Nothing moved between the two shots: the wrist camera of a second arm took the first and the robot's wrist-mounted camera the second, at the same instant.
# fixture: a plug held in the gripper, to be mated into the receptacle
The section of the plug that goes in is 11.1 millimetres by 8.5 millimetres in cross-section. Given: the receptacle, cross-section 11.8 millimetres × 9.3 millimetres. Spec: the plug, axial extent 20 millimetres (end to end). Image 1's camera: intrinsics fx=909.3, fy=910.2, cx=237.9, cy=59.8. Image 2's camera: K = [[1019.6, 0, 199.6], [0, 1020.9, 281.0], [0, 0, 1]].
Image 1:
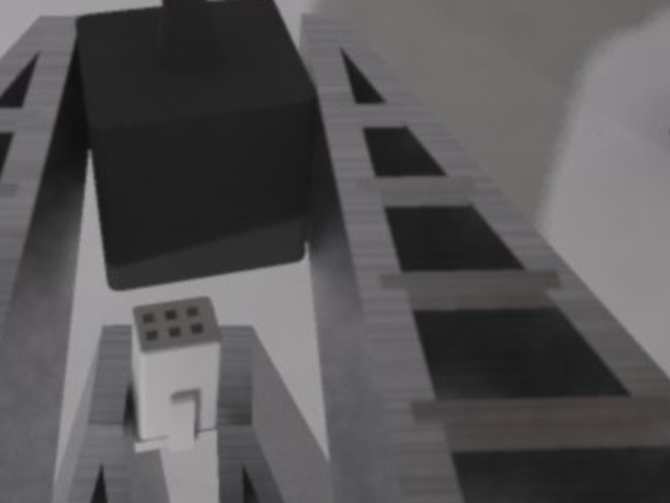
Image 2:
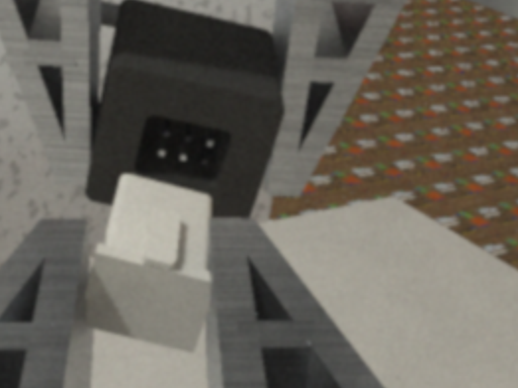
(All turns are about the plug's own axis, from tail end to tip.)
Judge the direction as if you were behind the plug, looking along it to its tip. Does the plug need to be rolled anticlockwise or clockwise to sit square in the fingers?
Anticlockwise

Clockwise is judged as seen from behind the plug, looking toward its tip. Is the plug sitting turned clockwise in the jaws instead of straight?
Yes

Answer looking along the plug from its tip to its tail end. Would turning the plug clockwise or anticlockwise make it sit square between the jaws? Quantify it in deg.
15° clockwise
